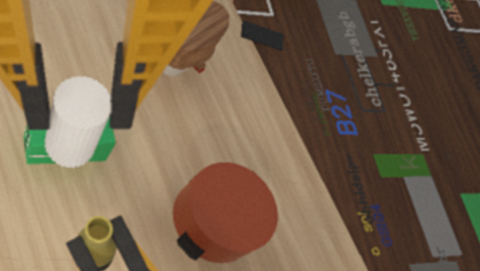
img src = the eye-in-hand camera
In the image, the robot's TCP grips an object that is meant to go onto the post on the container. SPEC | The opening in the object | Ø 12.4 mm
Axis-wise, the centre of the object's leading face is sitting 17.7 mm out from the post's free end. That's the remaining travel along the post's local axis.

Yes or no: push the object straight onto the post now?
No. Swing the object's rear end 8.8° left and 4.2° to the near side, pivoting on its leading end. Move the object 11 mm right and 28 mm to the near side. Then push it straight on.
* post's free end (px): (98, 228)
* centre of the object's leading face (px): (69, 144)
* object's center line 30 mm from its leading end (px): (82, 102)
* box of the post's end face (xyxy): [85, 215, 112, 242]
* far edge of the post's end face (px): (98, 215)
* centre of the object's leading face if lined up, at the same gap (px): (100, 218)
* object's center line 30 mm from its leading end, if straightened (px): (67, 108)
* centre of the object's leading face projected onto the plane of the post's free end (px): (70, 160)
